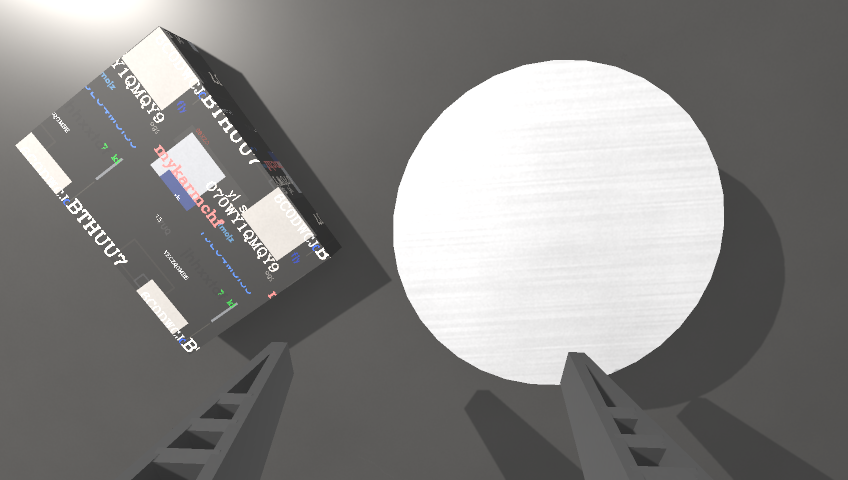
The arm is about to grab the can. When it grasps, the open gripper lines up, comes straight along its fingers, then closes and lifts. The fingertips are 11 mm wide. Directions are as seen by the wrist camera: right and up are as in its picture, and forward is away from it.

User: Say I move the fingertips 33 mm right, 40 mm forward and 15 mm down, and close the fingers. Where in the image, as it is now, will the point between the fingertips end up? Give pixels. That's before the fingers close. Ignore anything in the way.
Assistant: (523, 372)

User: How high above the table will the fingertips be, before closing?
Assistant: 10 mm

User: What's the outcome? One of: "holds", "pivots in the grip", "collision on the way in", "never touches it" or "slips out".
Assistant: never touches it

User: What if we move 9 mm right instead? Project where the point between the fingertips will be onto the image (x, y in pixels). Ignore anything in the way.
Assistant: (465, 363)

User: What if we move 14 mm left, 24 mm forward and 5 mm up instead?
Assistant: (379, 322)

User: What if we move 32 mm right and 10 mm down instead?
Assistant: (559, 403)

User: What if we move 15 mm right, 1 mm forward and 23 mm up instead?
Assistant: (488, 269)

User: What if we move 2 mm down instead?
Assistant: (426, 370)

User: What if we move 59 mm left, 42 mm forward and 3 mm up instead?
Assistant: (255, 319)
